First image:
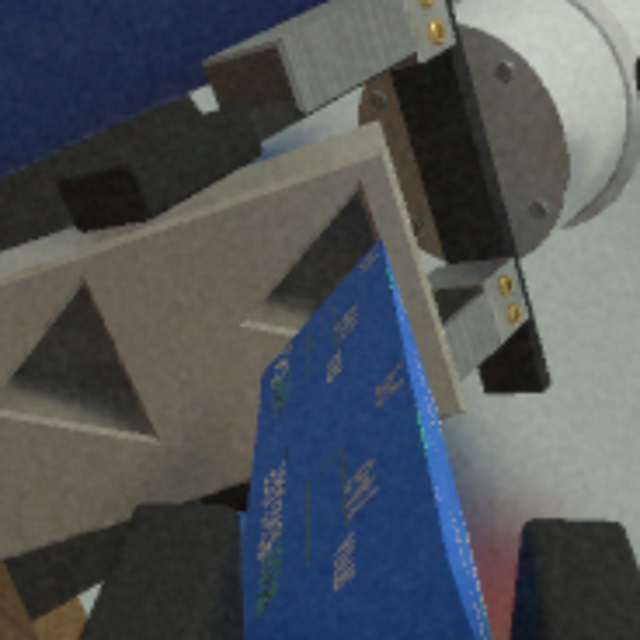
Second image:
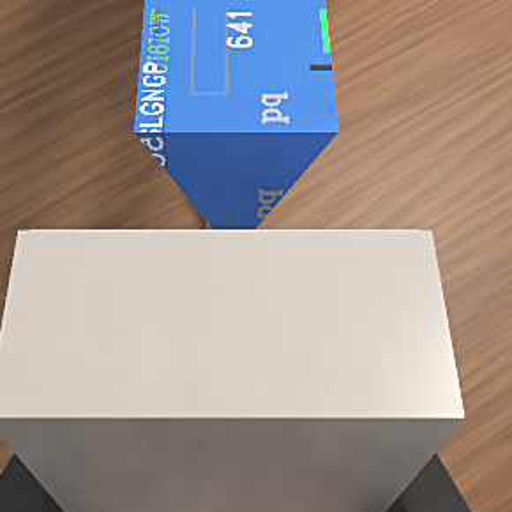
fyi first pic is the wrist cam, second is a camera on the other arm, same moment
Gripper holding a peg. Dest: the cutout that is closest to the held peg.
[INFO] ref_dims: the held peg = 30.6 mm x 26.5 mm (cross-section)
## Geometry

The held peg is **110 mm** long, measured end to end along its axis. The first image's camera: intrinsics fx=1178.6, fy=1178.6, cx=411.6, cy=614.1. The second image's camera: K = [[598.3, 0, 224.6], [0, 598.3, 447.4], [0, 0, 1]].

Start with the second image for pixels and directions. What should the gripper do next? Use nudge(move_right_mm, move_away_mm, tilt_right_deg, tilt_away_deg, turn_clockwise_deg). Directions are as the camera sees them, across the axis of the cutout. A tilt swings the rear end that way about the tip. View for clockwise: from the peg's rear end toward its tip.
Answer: nudge(2.9, 2.4, 0, 0, 0)
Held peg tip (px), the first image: x=360, y=340
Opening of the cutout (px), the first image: x=339, y=291
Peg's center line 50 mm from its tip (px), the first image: x=372, y=459
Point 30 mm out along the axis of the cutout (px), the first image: x=342, y=342
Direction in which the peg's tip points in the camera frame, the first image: [-0.07, -0.52, 0.85]
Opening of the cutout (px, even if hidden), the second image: x=255, y=301
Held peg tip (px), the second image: x=235, y=179
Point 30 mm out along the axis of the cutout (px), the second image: x=252, y=157
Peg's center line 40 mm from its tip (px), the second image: x=234, y=22
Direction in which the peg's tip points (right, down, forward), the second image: [0.00, 0.92, -0.39]
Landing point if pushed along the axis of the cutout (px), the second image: x=236, y=291
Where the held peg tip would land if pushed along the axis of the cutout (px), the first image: x=356, y=302
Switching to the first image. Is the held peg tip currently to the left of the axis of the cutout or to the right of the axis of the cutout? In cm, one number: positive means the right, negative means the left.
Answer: 0.30
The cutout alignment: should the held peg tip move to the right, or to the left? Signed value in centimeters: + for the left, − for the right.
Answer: 0.30
